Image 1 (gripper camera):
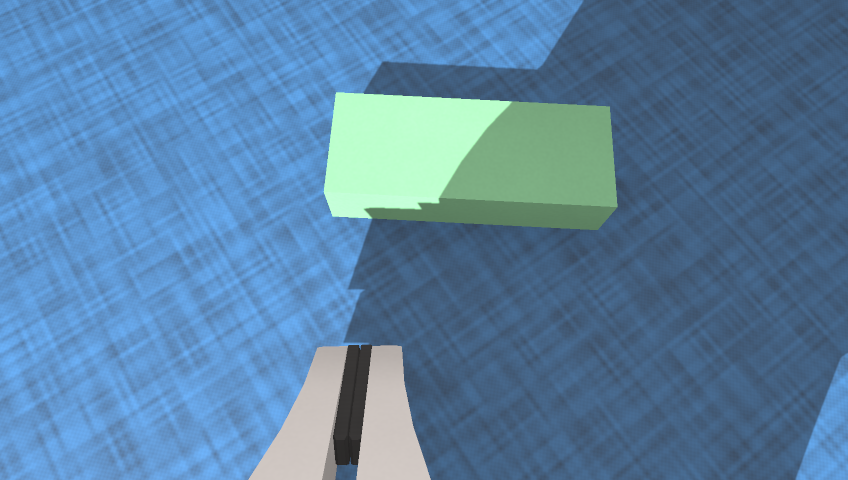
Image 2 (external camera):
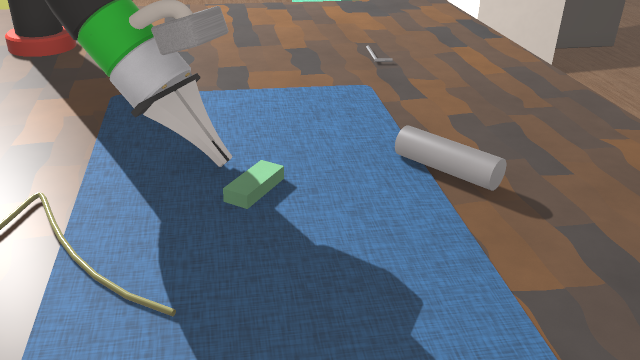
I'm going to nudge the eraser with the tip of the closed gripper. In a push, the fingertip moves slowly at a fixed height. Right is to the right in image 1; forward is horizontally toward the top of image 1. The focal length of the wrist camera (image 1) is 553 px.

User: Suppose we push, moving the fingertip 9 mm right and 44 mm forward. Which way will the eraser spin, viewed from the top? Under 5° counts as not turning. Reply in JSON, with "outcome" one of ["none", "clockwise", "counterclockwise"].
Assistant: {"outcome": "clockwise"}
